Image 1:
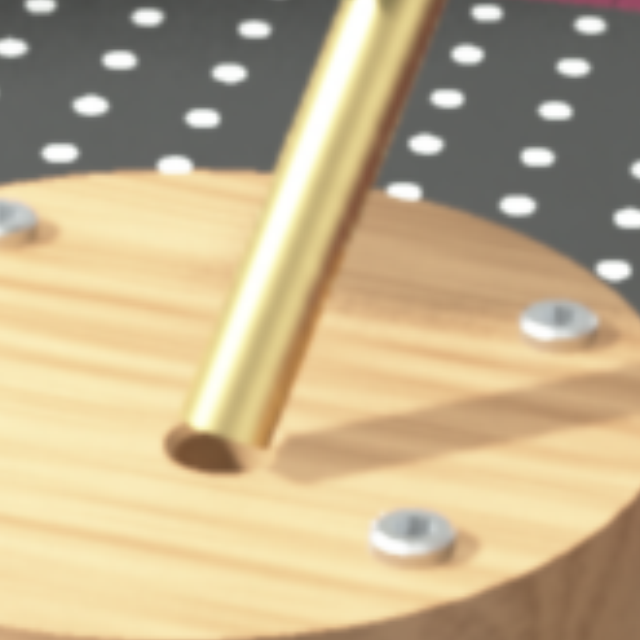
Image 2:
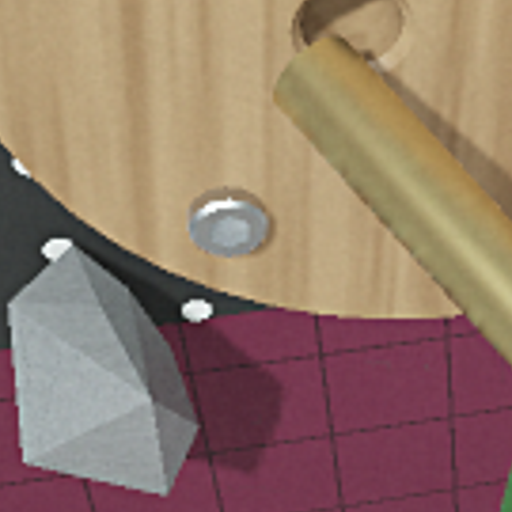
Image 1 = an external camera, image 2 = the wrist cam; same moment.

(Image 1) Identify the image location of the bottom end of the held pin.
[223, 433]
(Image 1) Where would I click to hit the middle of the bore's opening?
[224, 444]
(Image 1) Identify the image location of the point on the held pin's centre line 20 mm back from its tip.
[319, 190]
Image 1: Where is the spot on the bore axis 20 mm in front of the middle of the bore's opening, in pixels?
[224, 215]
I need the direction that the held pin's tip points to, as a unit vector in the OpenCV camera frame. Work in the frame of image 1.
[-0.36, 0.93, -0.02]
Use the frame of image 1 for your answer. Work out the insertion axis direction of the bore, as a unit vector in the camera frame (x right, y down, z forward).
[-0.12, 0.87, 0.48]
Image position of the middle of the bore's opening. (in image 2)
[354, 31]
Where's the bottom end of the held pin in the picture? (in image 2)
[312, 73]
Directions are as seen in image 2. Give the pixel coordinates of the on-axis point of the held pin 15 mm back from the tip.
[441, 216]
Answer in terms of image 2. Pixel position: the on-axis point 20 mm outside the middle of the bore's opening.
[401, 216]
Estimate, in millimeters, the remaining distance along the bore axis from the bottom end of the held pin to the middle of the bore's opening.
3 mm
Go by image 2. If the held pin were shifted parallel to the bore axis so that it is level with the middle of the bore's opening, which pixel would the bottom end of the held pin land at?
[305, 45]
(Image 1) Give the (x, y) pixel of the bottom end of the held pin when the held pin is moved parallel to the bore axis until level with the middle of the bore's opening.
[223, 469]
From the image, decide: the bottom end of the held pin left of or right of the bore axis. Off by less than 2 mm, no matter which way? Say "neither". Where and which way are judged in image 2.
Left
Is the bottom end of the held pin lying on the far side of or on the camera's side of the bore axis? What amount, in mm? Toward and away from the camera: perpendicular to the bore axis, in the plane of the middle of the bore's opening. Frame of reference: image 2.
0 mm
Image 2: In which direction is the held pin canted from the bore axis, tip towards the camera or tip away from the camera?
Towards
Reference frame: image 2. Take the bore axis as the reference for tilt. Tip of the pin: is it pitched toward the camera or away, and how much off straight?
Toward, 19°
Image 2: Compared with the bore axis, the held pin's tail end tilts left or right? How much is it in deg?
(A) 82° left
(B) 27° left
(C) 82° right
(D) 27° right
D
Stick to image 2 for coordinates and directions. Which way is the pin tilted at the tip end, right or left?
Left
